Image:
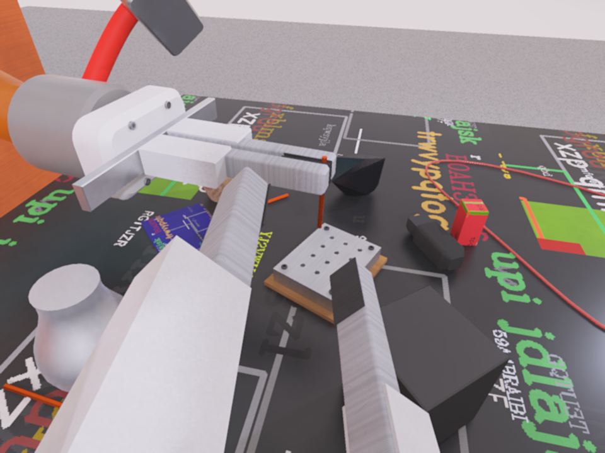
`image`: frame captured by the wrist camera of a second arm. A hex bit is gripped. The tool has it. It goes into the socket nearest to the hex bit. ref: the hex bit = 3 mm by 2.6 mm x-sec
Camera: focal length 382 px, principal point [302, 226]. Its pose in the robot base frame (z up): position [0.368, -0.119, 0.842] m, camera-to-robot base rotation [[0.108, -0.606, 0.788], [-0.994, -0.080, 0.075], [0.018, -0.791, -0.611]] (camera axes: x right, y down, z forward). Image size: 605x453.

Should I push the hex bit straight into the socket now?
No. Turn the hex bit 17° clockwise, as seen from its upper end. Then slide it straight in.
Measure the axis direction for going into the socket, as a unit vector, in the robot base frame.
[0.00, 0.00, -1.00]
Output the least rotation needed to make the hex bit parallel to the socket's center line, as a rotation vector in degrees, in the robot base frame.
[-1, 1, 0]
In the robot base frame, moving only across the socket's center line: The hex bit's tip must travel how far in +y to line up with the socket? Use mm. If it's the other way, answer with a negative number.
-0.1
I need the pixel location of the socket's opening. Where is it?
[317, 272]
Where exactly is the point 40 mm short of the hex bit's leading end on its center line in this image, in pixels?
[323, 170]
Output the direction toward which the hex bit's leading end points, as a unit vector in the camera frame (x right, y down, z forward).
[-0.03, 0.78, 0.63]
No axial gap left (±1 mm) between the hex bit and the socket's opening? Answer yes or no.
No
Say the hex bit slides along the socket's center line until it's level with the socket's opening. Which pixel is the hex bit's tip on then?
[316, 272]
